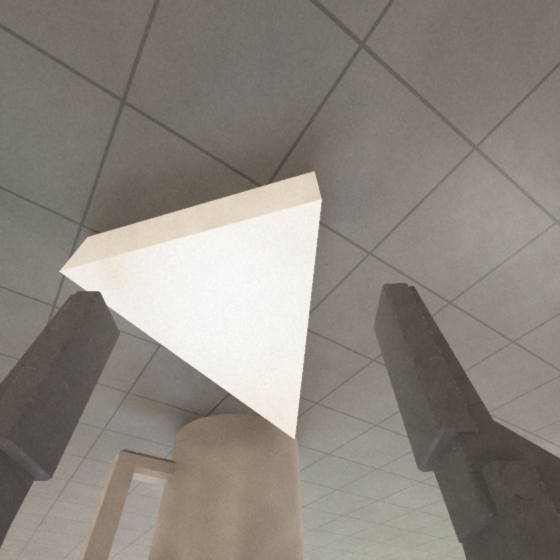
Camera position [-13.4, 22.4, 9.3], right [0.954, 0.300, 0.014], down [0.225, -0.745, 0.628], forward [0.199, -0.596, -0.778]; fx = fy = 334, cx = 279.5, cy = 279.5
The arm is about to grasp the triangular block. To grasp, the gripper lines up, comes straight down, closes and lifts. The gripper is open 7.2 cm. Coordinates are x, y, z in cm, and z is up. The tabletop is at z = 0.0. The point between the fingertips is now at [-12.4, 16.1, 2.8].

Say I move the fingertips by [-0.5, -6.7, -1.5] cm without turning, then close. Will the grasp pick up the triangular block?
No

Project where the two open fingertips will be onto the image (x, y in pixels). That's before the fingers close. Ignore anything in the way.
[113, 395] and [283, 391]

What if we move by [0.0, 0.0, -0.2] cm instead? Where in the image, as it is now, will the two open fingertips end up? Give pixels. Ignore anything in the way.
[114, 307] and [375, 301]

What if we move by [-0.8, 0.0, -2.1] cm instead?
[109, 261] and [338, 255]

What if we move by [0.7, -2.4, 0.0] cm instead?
[134, 369] and [360, 364]

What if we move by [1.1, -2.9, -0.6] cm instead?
[151, 365] and [361, 359]

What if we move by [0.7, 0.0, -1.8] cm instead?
[156, 277] and [383, 271]

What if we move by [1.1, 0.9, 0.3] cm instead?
[154, 306] and [435, 299]
